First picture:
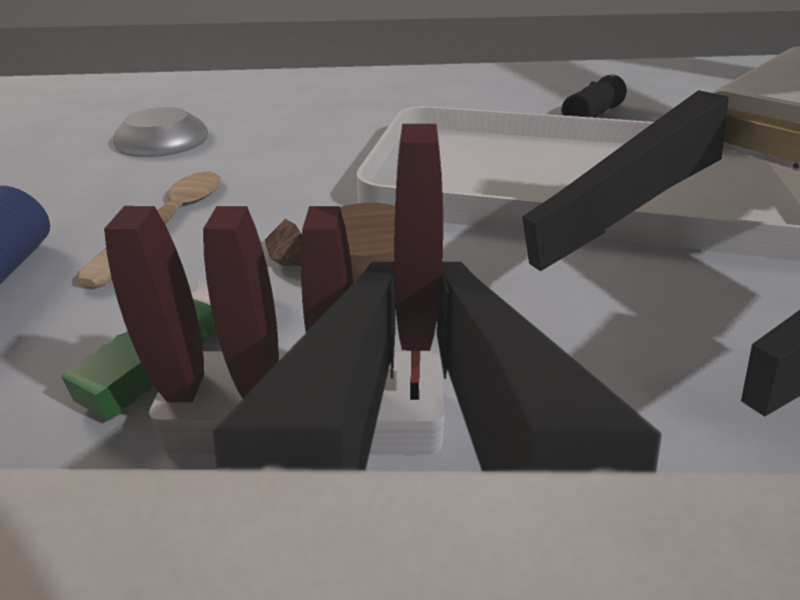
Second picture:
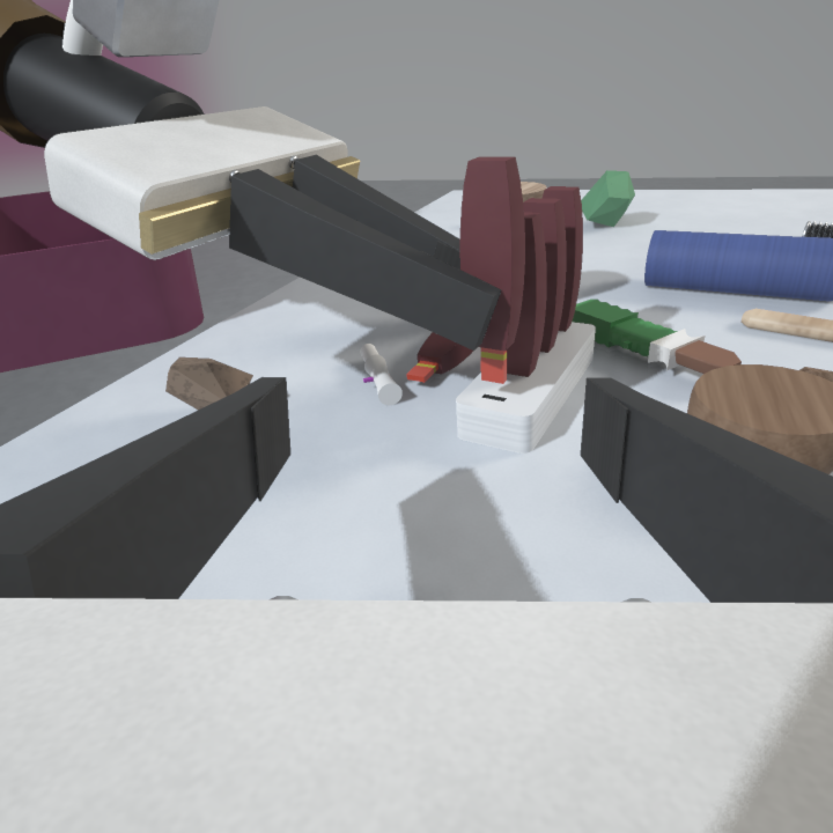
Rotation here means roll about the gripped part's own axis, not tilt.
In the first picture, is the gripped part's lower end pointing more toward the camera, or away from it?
away
